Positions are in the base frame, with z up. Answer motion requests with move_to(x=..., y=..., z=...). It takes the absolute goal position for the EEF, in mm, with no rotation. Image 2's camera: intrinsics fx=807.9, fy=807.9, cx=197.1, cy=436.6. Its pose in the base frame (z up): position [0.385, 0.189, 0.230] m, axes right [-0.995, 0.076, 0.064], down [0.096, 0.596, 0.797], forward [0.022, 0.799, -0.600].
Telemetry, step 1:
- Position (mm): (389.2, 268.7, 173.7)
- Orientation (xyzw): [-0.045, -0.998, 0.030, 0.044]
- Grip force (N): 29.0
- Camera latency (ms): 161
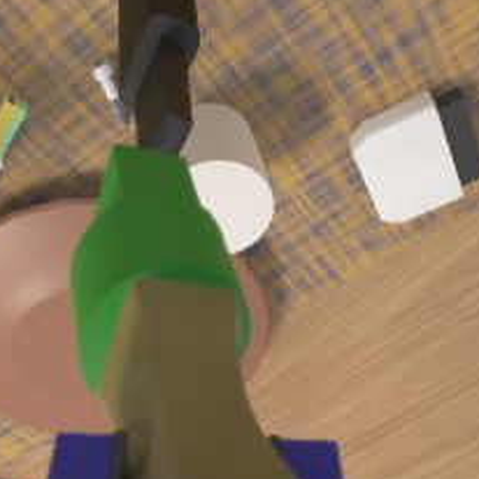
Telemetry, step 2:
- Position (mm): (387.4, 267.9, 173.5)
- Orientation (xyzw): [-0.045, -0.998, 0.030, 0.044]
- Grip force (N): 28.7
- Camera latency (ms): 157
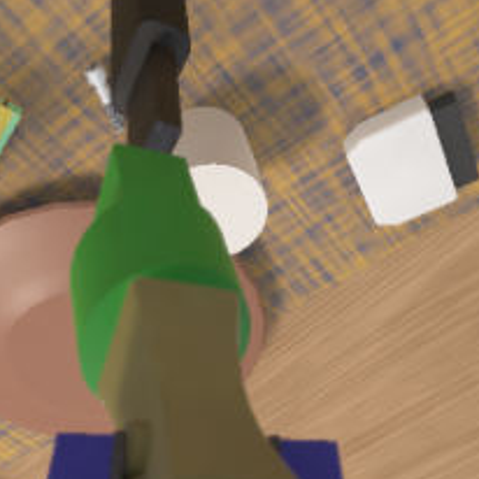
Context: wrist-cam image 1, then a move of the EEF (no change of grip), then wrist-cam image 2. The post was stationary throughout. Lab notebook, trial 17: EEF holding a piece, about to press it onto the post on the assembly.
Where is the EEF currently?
(387.4, 267.9, 173.5)
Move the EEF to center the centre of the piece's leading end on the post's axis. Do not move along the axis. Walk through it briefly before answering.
Now at (387.4, 267.9, 173.5)
Move by (-3.6, 1.7, 0.0)
x: 387.4 - 3.6 = 383.8
y: 267.9 + 1.7 = 269.6
z: 173.5 + 0.0 = 173.5
=> move_to(x=383.8, y=269.6, z=173.5)
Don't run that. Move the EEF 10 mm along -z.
move_to(x=387.4, y=267.9, z=163.5)
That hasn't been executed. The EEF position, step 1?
(389.2, 268.7, 173.7)
